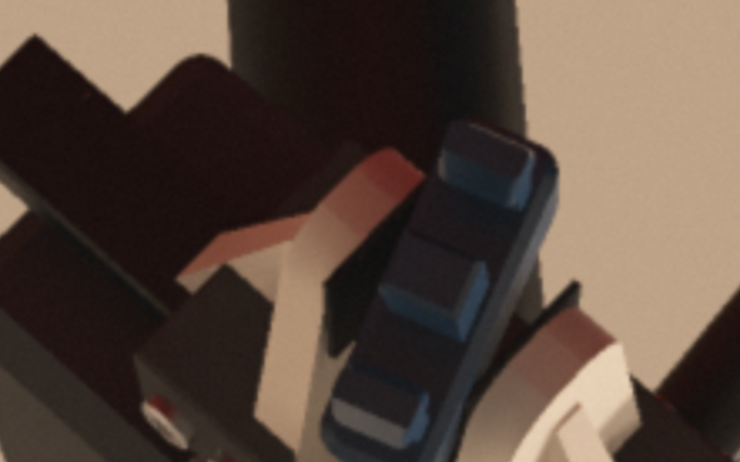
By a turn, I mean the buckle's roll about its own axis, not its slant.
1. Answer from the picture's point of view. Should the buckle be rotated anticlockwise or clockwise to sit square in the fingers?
clockwise
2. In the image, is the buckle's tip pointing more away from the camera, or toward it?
toward
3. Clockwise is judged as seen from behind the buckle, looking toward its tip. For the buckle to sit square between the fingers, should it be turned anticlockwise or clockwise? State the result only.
anticlockwise
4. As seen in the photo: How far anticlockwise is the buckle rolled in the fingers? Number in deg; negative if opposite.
17.4
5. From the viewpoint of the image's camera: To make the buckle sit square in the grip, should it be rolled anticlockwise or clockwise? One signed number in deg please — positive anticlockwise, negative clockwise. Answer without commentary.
-17.4
